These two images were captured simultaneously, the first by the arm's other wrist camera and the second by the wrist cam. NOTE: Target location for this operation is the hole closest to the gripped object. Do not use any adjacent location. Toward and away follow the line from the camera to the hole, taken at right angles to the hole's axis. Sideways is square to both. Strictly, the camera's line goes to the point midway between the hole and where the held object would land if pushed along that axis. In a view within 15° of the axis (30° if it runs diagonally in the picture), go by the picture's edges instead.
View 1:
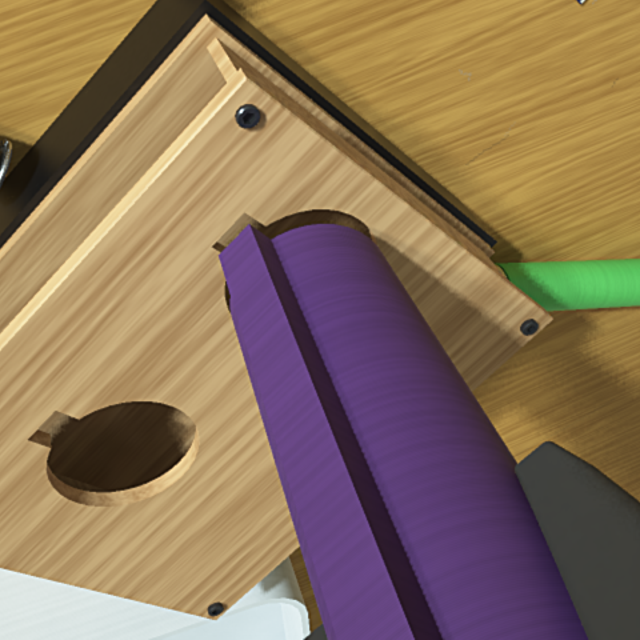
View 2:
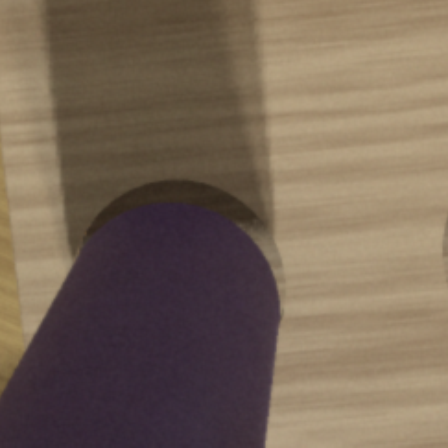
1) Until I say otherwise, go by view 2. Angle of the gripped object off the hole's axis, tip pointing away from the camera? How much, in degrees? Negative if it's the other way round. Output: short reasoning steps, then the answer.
Tip at (173, 304)
30 mm back along its center line: (147, 384)
If it were straight, that would be at (147, 366)
The difference has a component of 16.8 px further from the camera
At about 7.06 px/mm, that's 16.8 / 7.06 = 2.4 mm
Its back end leans asin(2.4 / 30) = 5° that way, so its tip points nearer to the camera
Final answer: -5
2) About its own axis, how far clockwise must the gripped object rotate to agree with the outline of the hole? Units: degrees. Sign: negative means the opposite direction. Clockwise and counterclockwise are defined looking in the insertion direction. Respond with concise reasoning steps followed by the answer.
Across its tip, its midline runs from (75, 311) to (271, 297)
Matched to the hole, that would run from (75, 314) to (271, 295)
So it's rolled about 1° clockwise
Final answer: -1
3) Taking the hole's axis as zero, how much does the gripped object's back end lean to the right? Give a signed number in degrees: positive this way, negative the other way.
2
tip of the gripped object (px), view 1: (309, 290)
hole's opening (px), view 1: (304, 277)
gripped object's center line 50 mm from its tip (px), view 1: (398, 484)
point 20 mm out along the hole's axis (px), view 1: (336, 341)
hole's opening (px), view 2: (177, 287)
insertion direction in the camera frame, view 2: [0.06, -0.01, 1.00]
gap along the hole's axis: 5.6 mm
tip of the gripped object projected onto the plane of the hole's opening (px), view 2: (177, 295)
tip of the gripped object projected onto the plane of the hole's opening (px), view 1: (300, 274)
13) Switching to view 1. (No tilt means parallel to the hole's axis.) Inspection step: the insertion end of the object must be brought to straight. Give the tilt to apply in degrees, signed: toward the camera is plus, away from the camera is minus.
5°
